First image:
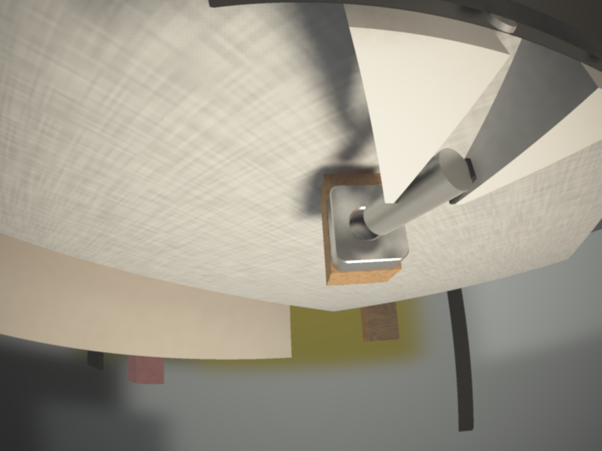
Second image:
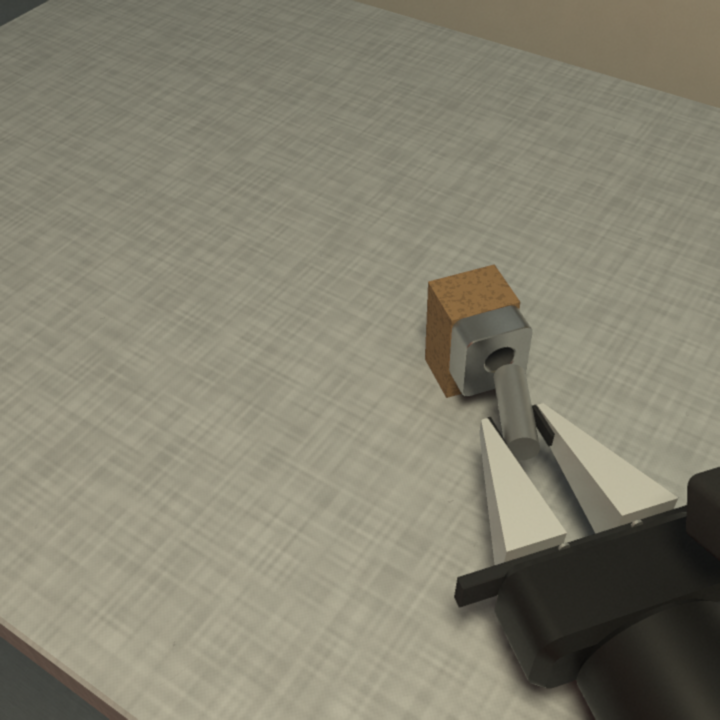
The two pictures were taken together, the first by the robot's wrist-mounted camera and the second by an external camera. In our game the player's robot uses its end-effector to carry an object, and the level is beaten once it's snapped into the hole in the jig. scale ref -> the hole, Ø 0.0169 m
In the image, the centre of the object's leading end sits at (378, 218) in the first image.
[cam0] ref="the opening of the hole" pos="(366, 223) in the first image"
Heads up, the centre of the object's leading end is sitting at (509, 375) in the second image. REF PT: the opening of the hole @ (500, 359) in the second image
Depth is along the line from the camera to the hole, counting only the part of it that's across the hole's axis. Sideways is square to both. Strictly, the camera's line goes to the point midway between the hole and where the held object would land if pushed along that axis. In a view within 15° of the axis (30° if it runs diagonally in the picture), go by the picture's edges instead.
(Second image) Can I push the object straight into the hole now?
Not yet. Swing the object's tail end 15° to the right and 13° away from the viewer, pivoting on its leading end. Move the object 4.5 mm away from the viewer. Then guide it straight in.

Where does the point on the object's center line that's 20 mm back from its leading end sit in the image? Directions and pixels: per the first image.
(405, 201)

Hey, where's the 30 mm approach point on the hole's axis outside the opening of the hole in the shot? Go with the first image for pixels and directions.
(380, 194)

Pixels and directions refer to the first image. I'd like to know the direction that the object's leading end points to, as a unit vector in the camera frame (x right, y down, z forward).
[-0.33, 0.31, 0.89]

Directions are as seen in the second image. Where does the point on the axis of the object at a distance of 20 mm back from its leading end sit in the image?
(514, 404)

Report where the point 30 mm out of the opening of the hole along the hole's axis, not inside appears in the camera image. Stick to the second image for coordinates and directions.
(526, 401)

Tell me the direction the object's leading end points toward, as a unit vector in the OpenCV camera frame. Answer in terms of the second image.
[0.00, -0.68, 0.74]

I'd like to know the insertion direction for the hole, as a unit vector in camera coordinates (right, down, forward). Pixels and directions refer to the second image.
[-0.33, -0.68, 0.65]

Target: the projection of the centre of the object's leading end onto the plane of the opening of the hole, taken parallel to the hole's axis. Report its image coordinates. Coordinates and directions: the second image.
(497, 355)

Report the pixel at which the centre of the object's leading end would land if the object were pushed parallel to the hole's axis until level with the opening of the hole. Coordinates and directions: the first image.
(371, 230)
